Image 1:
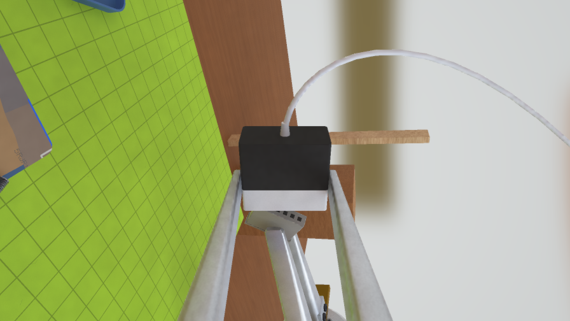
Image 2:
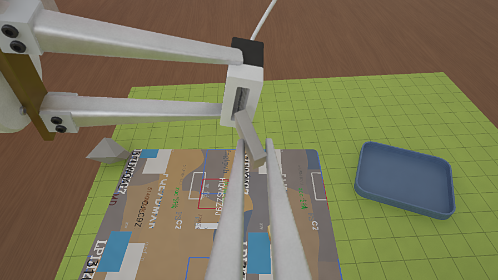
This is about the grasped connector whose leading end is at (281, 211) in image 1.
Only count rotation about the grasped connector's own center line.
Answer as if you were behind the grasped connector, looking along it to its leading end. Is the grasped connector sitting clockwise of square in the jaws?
Yes
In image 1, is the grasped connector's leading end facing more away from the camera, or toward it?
Toward
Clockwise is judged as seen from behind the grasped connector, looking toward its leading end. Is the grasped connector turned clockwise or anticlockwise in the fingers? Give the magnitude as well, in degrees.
2.6° clockwise
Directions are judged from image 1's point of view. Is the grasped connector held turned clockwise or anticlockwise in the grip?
Anticlockwise
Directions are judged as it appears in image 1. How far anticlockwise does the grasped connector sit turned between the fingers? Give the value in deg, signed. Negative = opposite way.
2.6
